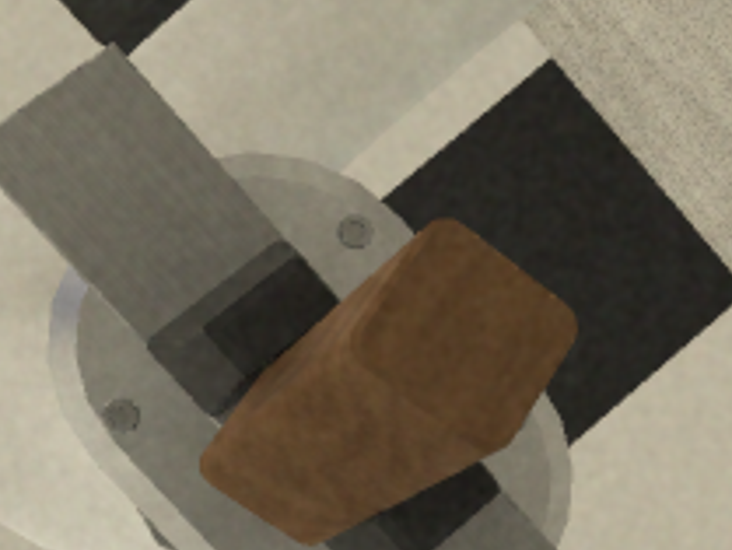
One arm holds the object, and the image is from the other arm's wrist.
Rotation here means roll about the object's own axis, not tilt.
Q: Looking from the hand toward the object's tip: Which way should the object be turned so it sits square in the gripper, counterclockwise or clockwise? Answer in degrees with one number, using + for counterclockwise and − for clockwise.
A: +14
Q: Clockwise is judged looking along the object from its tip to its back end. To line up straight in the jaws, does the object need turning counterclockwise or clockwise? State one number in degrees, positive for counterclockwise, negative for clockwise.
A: -14
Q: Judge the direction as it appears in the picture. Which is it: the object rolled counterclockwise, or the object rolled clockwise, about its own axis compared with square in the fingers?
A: Counterclockwise
